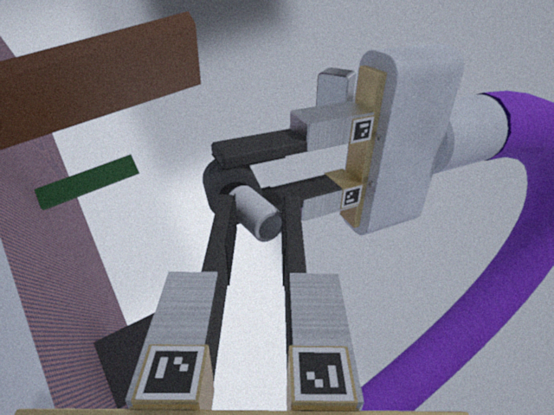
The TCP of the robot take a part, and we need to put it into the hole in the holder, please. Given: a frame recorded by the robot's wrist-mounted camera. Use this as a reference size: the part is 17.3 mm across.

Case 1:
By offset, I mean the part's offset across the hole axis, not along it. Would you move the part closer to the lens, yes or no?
No
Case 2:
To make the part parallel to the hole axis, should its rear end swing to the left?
yes
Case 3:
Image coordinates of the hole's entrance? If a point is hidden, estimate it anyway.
(235, 197)
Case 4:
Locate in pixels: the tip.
(240, 200)
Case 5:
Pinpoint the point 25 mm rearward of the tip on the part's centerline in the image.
(266, 224)
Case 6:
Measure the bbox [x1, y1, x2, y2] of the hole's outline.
[218, 182, 251, 211]
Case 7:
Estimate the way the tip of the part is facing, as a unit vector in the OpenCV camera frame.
[-0.57, -0.46, 0.68]
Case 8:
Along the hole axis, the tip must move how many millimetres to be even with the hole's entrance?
13.7 mm
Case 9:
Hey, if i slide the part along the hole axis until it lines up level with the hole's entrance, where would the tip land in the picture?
(235, 187)
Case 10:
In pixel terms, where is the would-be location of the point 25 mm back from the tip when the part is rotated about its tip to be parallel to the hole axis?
(251, 228)
